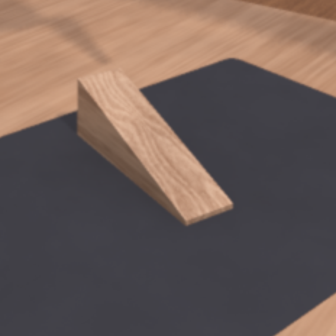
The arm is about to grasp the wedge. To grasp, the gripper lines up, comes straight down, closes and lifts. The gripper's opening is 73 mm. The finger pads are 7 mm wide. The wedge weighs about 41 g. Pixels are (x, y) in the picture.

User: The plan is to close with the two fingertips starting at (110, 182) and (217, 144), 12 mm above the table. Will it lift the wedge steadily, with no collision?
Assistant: Yes.
